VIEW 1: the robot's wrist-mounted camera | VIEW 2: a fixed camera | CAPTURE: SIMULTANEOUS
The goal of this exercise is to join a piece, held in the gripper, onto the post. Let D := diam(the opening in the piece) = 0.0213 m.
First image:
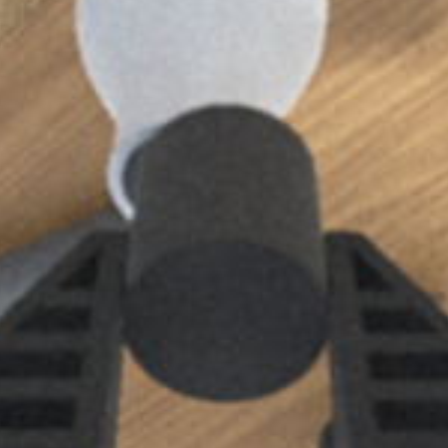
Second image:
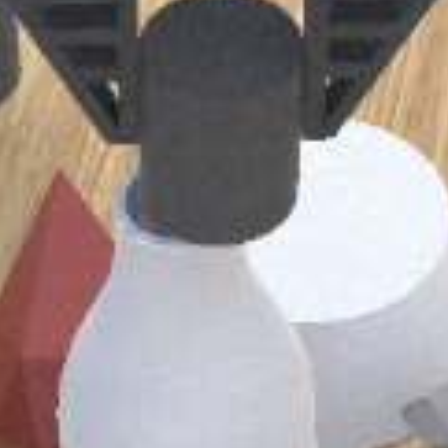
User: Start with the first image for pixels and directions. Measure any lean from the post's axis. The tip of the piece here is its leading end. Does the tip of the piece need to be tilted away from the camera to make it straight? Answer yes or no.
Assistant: no
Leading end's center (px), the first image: (226, 182)
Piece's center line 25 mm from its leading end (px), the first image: (226, 298)
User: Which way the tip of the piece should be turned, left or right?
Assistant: It should be turned to the right.
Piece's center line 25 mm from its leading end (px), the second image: (221, 70)
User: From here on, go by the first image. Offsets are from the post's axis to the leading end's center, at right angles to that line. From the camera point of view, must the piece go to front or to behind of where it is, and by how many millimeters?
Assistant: To behind, 1.3 mm
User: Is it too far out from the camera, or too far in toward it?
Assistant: Too far in toward the camera, 1.3 mm.
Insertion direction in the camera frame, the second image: [-0.06, 0.76, 0.64]
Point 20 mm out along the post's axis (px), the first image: (169, 276)
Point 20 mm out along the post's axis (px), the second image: (173, 106)
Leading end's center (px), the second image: (218, 190)
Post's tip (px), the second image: (177, 199)
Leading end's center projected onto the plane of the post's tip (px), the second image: (218, 193)
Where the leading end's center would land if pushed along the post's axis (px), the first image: (226, 179)
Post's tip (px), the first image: (180, 182)
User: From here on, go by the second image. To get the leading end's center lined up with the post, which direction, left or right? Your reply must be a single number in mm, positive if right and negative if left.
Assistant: -6.2
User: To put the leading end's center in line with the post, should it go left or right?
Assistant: Left
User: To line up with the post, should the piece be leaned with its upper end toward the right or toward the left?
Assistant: Its upper end should be leaned toward the left.
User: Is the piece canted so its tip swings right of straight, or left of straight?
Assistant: Left
